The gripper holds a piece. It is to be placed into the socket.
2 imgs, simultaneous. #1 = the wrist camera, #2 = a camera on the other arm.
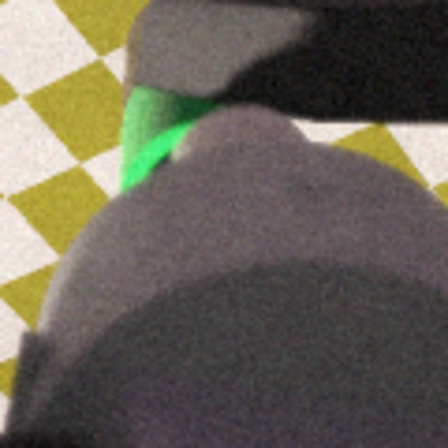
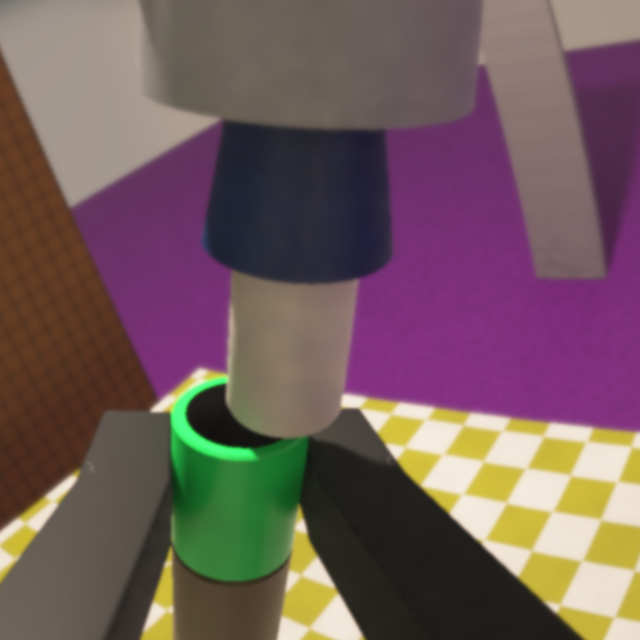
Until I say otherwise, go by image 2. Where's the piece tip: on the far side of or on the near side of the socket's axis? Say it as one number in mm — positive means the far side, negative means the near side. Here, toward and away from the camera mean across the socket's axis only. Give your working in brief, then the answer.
Image 2: tip at (283, 403), socket at (241, 413)
Image 1: tip at (242, 175), socket at (210, 209)
Let g be the gap along the axis, d the offset away from image 2's camera, and s the offset to the right in image 2
s ≈ 5.3 mm
In image 2 it looks 1.5 mm out along the axis: 0.8 g + 0.6 d - 0.02 s = 1.5
In image 1 it looks 3.4 mm across the axis (right is positive): -0.91 d + 0.42 s = 3.4
Solving: g = 3.0 mm, d = -1.3 mm
Answer: -1.3
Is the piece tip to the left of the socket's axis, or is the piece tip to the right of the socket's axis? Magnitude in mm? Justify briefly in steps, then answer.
Tip at (283, 403), socket at (241, 413)
Gap along the axis ≈ 2.9 mm
Pushed straight in, it lands at (282, 421)
Its miss has a component of 41.2 px right
Scale that way ≈ 7.79 px/mm
Offset = 41.2 / 7.79 = 5.3 mm
Answer: 5.3 mm right
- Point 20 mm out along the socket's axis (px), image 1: (218, 293)
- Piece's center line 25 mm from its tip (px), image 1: (259, 281)
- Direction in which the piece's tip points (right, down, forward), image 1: [0.01, -0.25, 0.97]
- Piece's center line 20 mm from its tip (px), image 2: (296, 258)
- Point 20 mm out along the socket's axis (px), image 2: (248, 274)
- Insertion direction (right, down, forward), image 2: [0.00, 0.93, 0.36]
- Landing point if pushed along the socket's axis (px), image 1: (241, 164)
